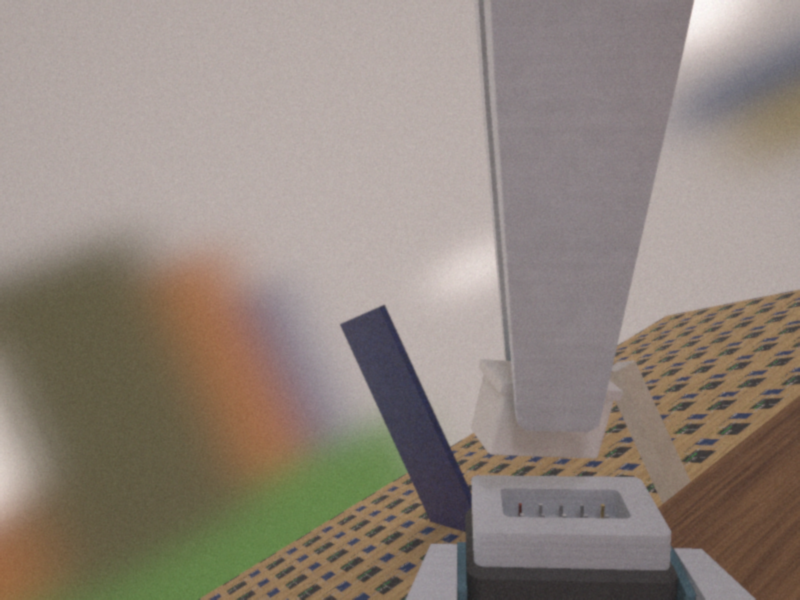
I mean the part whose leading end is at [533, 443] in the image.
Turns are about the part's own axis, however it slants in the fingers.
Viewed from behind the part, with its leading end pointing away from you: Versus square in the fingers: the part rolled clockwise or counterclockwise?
counterclockwise
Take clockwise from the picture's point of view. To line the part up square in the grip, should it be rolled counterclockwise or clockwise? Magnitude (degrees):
19.7 deg clockwise
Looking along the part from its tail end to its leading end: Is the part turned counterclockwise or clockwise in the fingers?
counterclockwise
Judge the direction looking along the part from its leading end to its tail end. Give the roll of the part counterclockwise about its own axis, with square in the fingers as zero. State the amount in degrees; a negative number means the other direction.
-19.7
